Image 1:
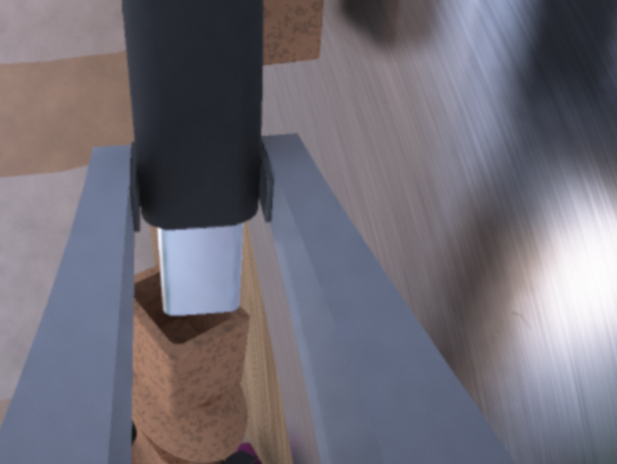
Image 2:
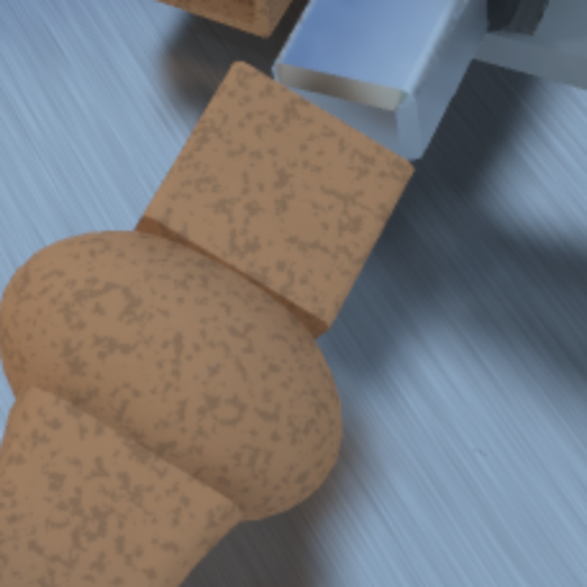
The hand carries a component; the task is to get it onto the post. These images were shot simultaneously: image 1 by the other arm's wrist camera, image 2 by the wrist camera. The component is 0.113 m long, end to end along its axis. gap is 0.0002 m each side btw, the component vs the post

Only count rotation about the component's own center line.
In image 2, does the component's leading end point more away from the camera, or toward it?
Away
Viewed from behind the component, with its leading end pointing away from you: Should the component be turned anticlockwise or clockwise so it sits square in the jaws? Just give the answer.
Clockwise
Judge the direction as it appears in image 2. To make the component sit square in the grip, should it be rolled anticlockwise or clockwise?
Clockwise
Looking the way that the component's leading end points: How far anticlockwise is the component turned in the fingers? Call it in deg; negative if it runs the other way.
25
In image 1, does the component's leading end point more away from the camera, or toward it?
Toward
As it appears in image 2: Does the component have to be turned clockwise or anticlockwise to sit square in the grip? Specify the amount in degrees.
25° clockwise
